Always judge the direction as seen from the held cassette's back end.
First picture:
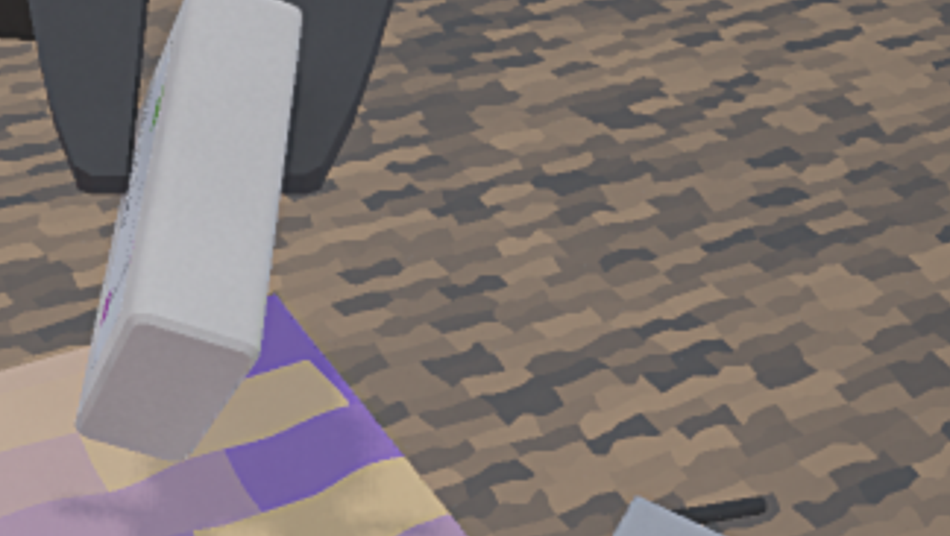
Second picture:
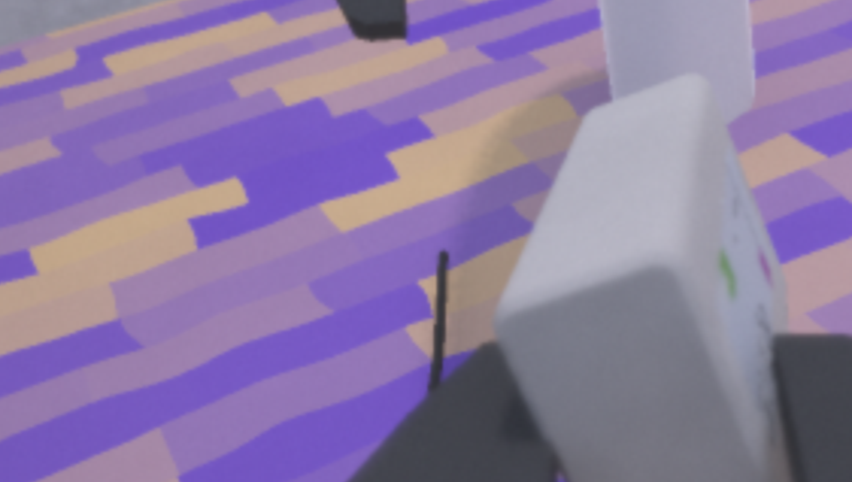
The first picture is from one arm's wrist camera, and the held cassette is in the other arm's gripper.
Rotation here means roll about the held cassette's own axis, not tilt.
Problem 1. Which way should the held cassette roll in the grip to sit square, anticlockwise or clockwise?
clockwise
